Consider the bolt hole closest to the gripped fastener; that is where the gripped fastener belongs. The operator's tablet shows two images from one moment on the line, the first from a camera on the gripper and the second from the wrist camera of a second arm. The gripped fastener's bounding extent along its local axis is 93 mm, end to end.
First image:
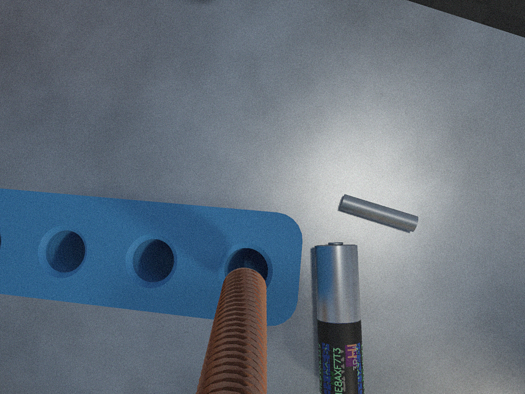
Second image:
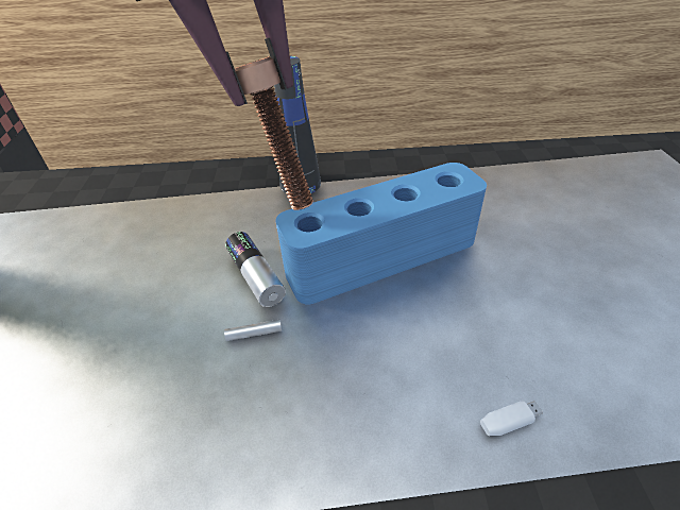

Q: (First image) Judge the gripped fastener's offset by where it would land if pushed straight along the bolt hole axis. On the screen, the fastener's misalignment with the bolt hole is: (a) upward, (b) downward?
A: (b) downward
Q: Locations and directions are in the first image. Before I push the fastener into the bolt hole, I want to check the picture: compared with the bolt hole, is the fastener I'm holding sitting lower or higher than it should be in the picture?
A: lower
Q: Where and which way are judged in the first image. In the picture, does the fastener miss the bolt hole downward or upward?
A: It misses downward in the picture.
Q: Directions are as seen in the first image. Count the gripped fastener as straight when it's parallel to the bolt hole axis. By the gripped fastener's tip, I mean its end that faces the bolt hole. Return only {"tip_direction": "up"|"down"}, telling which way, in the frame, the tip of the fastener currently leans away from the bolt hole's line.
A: {"tip_direction": "up"}
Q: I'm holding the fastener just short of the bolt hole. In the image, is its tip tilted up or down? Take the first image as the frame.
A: Up
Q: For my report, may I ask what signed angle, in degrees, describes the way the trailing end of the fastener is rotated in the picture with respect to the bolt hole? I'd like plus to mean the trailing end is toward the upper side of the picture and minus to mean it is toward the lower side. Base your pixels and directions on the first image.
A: -20°
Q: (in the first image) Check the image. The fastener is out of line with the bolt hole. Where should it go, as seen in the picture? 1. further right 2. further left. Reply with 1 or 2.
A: 2
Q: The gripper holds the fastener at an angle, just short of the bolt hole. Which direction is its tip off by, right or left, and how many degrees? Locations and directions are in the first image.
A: Left, 5 degrees
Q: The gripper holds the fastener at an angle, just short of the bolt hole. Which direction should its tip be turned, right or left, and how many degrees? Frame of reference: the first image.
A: Right, 5 degrees
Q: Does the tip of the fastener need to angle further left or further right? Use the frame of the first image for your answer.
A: Further right
